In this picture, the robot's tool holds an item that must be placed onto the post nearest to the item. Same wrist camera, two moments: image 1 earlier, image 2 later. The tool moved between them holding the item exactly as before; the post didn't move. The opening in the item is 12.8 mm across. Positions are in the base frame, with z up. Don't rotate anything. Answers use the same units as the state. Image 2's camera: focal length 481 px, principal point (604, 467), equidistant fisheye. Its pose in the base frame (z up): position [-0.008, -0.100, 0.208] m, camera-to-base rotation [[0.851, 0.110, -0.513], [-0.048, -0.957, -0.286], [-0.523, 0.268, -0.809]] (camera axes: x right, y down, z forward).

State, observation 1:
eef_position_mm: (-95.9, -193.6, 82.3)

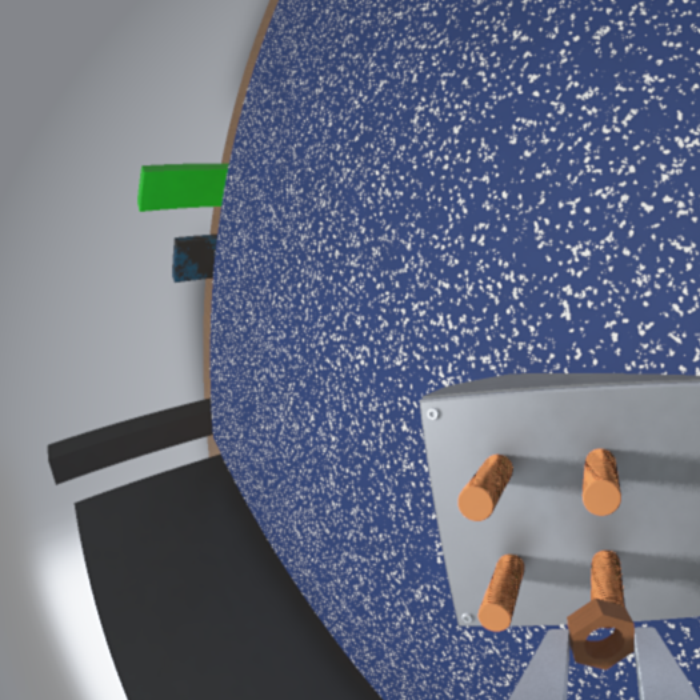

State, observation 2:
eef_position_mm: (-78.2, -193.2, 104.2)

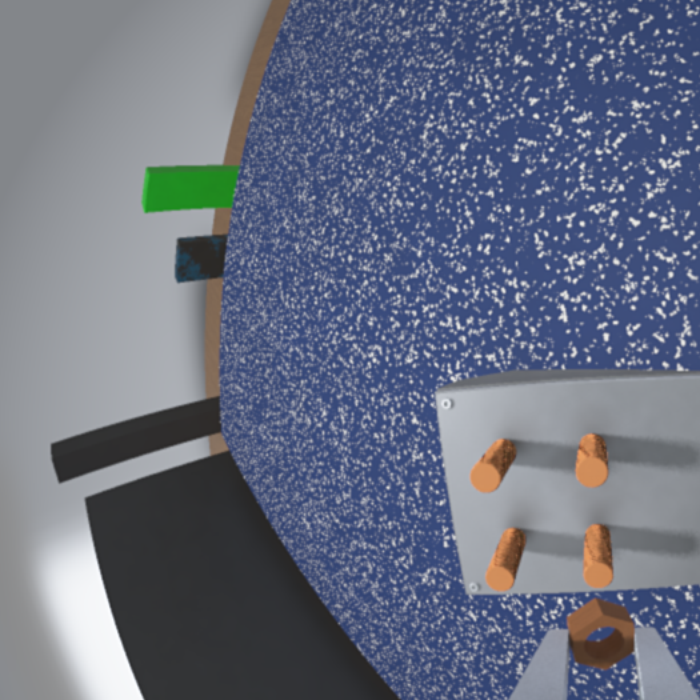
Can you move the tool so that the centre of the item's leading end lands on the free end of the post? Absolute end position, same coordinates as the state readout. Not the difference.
(-95.5, -193.3, 75.9)
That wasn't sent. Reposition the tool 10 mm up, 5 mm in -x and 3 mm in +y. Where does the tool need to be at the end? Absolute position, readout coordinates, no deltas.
(-83.2, -190.2, 114.2)
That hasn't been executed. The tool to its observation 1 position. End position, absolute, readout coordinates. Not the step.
(-95.9, -193.6, 82.3)
